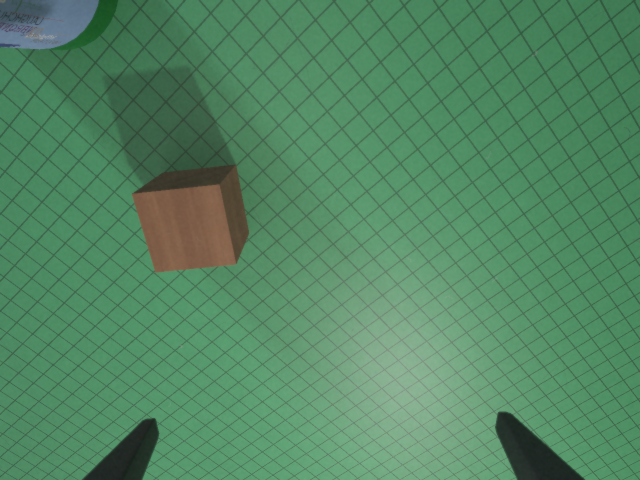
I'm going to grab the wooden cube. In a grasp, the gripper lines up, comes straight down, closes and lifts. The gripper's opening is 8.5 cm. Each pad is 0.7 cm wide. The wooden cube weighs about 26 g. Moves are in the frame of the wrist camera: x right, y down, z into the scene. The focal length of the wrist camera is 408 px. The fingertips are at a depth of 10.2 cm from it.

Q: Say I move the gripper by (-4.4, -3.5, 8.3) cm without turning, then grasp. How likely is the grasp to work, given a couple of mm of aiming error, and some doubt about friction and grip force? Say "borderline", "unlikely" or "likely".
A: unlikely
